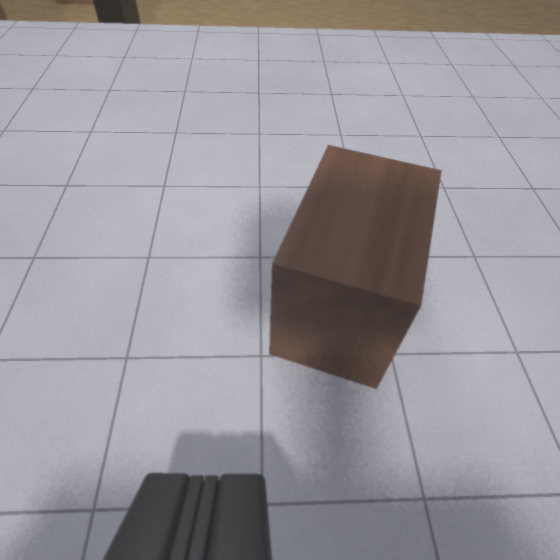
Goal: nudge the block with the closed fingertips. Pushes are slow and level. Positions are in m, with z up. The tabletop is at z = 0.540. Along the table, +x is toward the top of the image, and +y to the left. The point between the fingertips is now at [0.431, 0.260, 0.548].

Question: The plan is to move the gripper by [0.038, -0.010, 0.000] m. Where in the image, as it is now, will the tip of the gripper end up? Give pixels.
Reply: [268, 318]

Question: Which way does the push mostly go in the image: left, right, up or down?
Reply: up

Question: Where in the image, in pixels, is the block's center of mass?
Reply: [352, 265]

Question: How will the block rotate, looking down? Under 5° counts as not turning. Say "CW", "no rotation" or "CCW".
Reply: CW

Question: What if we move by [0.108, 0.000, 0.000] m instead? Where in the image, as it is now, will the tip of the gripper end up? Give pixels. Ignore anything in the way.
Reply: [241, 143]

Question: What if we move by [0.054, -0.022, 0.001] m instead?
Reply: [314, 264]

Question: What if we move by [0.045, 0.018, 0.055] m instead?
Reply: [72, 48]
